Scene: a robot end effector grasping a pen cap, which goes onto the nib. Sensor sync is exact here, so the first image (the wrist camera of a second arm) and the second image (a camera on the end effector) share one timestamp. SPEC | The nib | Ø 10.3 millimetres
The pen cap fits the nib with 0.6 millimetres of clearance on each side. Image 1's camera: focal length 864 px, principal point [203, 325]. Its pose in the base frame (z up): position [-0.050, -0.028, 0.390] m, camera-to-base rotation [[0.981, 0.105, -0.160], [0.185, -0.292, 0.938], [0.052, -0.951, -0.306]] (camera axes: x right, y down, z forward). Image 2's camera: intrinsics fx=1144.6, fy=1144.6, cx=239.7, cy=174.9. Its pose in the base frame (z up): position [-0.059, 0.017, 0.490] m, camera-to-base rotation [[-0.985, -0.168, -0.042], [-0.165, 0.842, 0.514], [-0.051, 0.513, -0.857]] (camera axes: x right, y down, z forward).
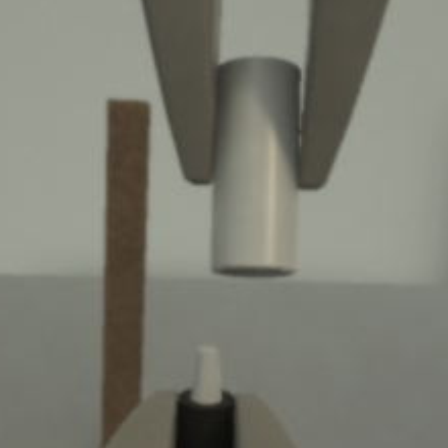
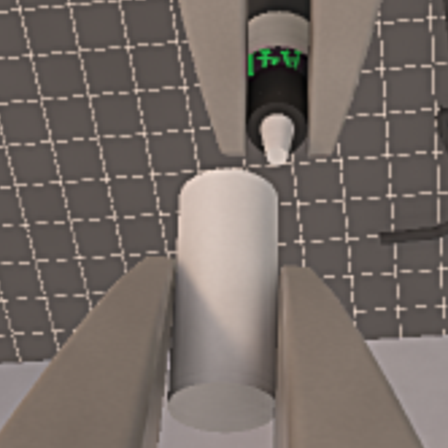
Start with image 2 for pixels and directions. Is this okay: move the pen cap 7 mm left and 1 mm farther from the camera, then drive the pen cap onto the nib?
No. That move goes the wrong way. Swing the pen cap's tail end 21° closer to the camera, pivoting on its leading end. Move the pen cap 7 mm right and 1 mm farther from the camera. Then push it straight on.
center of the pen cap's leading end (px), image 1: [253, 272]
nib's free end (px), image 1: [208, 349]
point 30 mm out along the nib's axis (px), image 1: [215, 159]
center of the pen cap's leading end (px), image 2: [228, 197]
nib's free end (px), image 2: [277, 156]
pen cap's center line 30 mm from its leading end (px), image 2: [223, 397]
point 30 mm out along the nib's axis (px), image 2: [275, 276]
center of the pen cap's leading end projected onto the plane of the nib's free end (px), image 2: [232, 150]
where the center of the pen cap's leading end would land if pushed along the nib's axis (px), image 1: [249, 353]
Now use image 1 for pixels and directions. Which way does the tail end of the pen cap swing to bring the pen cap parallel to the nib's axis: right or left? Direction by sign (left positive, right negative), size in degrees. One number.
-1
